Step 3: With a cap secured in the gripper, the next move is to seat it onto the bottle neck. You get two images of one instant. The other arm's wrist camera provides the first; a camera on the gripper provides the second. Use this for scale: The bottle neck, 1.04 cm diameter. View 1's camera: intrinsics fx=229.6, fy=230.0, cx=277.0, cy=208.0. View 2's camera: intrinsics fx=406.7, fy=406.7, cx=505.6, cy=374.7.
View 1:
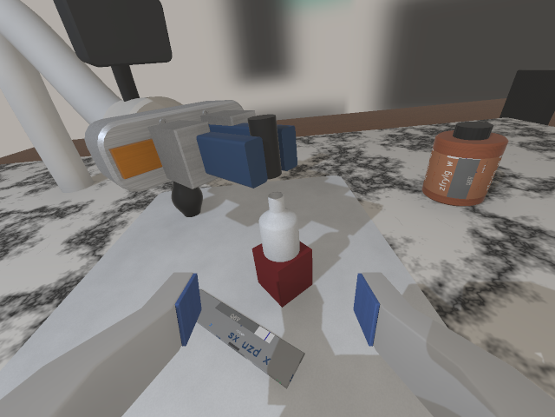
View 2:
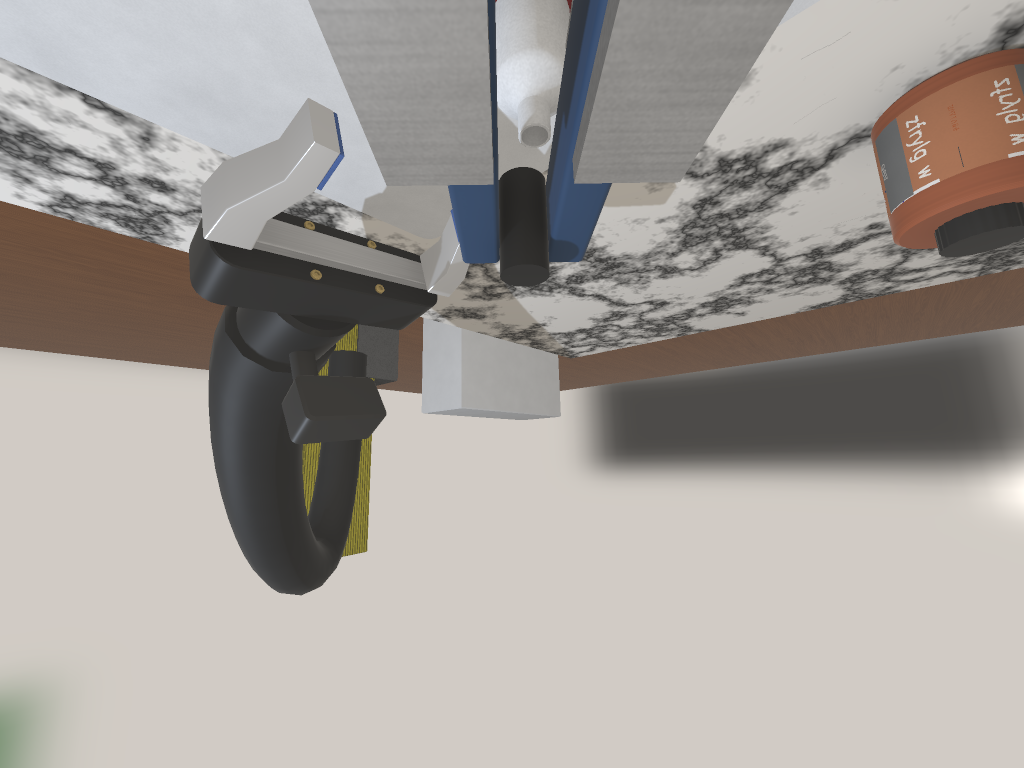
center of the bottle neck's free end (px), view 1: [275, 195]
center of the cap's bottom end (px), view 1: [269, 174]
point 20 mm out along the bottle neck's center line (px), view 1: [272, 165]
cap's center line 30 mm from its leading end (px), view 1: [262, 120]
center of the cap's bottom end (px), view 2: [522, 182]
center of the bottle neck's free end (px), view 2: [534, 136]
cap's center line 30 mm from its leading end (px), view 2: [524, 271]
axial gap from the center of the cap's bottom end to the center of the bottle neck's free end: 15.8 mm
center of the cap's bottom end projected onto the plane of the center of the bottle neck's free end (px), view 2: [520, 138]
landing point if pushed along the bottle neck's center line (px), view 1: [272, 198]
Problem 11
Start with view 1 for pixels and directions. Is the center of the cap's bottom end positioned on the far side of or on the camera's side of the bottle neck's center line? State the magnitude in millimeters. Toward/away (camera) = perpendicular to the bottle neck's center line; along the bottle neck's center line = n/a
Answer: camera's side, 3.7 mm
